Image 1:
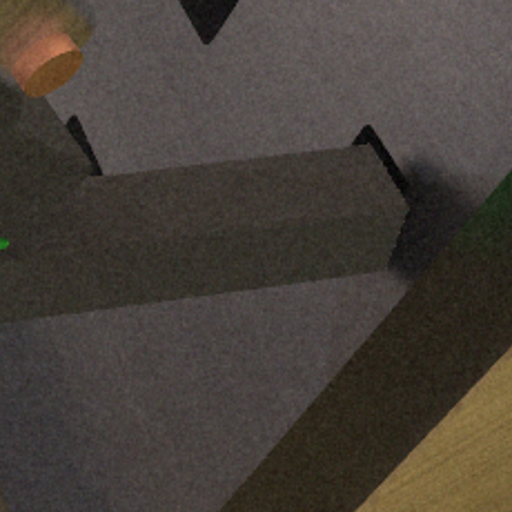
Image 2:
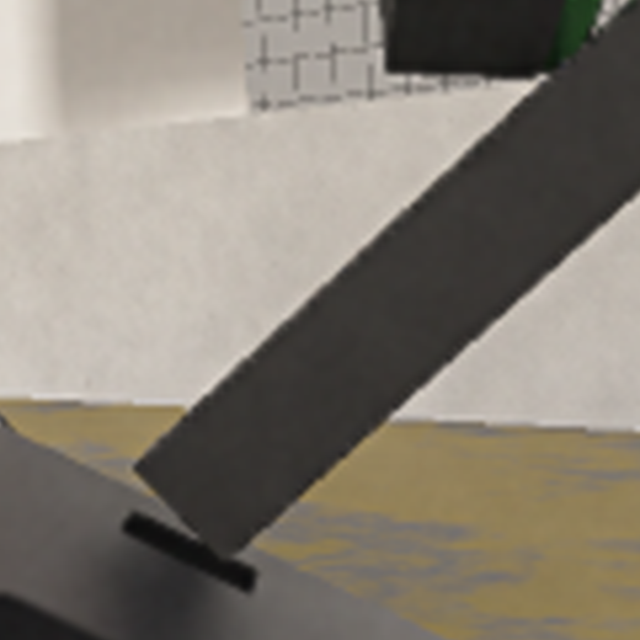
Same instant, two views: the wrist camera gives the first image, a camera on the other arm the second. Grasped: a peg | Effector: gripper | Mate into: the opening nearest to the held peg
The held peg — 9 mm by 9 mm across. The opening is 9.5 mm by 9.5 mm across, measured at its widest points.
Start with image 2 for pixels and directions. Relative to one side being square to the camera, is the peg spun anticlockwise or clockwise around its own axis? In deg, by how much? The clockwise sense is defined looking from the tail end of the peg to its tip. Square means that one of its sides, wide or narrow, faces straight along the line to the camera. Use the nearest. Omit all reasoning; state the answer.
3° anticlockwise
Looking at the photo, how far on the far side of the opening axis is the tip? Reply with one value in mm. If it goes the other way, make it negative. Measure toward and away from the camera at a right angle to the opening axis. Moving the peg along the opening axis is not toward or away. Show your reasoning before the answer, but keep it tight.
Image 2: tip at [184, 505], opening at [190, 550]
Image 1: tip at [377, 207], opening at [361, 188]
Let g be the gap along the axis, d the offset away from image 2's camera, and s the offset to the right in image 2
s ≈ -1.6 mm
In image 2 it looks 2.6 mm out along the axis: 0.98 g + 0.19 d = 2.6
In image 1 it looks -1.8 mm out along the axis: 0.75 g - 0.53 d + 0.4 s = -1.8
Solving: g = 1.7 mm, d = 4.7 mm
Answer: 4.7
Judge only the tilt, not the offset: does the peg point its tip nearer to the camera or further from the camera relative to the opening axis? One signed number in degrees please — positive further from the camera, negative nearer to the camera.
2
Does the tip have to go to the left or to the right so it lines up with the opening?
right
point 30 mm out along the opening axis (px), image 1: [102, 143]
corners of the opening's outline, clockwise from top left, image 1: [368, 120], [411, 187], [354, 257], [315, 190]
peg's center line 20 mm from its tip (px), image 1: [176, 233]
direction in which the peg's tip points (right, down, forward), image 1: [0.97, -0.12, 0.19]
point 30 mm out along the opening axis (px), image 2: [388, 138]
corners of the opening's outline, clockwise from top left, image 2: [132, 508], [259, 569], [252, 596], [117, 530]
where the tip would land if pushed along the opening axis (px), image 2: [173, 528]
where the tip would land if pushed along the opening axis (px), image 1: [392, 210]
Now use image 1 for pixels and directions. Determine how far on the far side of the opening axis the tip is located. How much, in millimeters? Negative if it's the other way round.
-4.7
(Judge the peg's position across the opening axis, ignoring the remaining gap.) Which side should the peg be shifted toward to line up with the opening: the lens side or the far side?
the far side
